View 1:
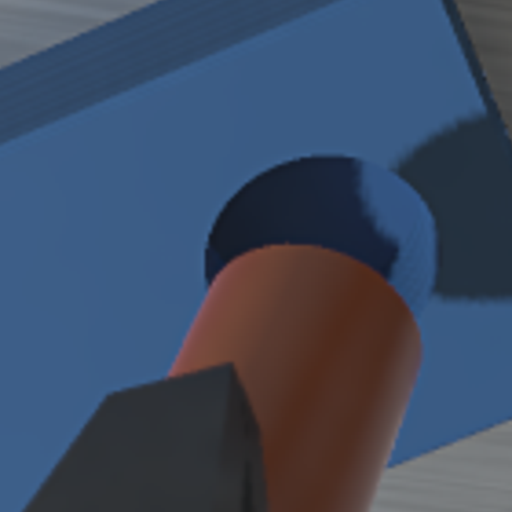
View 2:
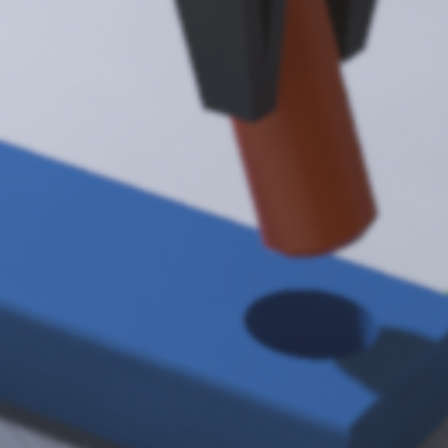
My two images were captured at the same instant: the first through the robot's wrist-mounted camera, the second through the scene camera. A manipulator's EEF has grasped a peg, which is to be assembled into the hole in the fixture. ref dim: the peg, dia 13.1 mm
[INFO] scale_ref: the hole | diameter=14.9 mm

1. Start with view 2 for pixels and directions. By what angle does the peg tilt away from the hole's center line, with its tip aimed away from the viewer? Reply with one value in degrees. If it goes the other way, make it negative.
-8
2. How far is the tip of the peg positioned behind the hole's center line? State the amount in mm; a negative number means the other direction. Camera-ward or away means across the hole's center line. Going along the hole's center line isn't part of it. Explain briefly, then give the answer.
View 2: tip at (323, 239), hole at (310, 323)
View 1: tip at (318, 320), hole at (322, 263)
Let g be the gap along the axis, d the offset away from view 2's camera, and s the offset to the right in view 2
s ≈ 0.4 mm
In view 2 it looks 9.4 mm out along the axis: 0.85 g + 0.53 d = 9.4
In view 1 it looks 3.2 mm out along the axis: 0.48 g - 0.7 d - 0.53 s = 3.2
Solving: g = 9.9 mm, d = 1.9 mm
=> 1.9
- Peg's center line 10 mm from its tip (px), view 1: (273, 429)
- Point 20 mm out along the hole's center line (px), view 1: (355, 433)
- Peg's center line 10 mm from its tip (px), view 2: (301, 156)
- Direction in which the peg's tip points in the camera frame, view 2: [0.30, 0.87, 0.38]
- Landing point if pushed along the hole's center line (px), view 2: (314, 315)
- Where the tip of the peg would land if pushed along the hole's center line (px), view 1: (304, 241)
